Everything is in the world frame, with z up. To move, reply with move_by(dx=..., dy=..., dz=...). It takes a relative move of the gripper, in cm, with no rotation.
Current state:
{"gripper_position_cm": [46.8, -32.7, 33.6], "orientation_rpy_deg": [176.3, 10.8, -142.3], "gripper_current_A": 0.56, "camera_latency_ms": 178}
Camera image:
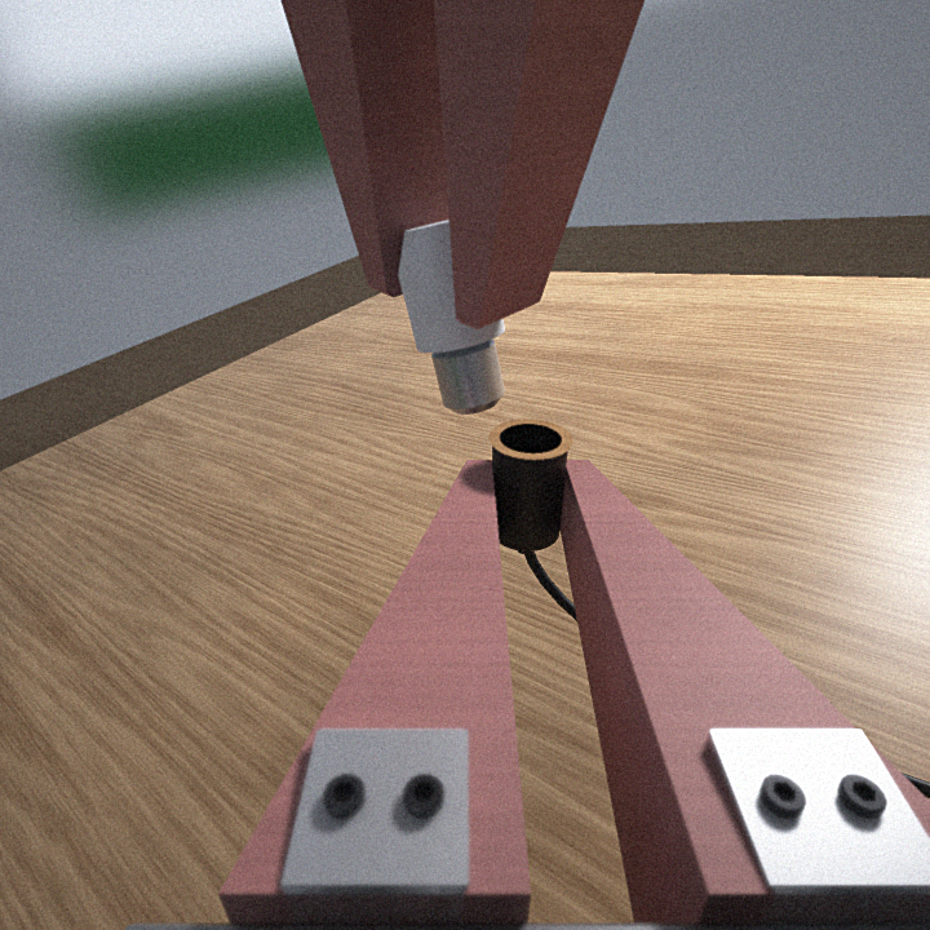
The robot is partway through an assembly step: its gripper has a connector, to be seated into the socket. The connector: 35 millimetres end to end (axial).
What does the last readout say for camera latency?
178 ms
